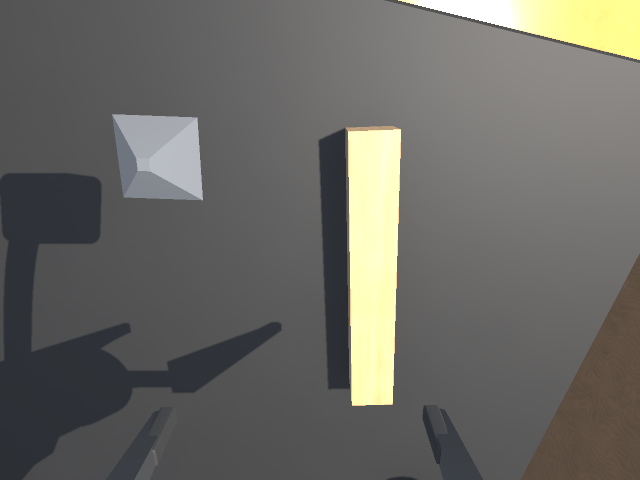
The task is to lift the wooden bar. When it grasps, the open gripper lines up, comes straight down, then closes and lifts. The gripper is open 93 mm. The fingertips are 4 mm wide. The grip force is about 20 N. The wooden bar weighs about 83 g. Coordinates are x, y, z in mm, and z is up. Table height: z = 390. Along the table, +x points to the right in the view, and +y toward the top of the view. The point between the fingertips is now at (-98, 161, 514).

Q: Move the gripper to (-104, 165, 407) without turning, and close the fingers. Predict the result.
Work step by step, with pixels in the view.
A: Open fingertips: (224, 279) and (372, 277)
Their height above the table: 17 mm
Way in: a finger hits the wooden bar at (375, 290).
Answer: A finger hits the wooden bar on the way in.

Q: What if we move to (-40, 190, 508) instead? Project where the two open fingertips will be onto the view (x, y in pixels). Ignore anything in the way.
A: (330, 337) and (584, 335)

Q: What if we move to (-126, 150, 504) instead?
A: (119, 416) and (344, 414)

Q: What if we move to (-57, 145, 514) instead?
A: (286, 445) and (524, 444)

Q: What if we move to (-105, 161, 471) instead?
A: (192, 345) and (385, 344)
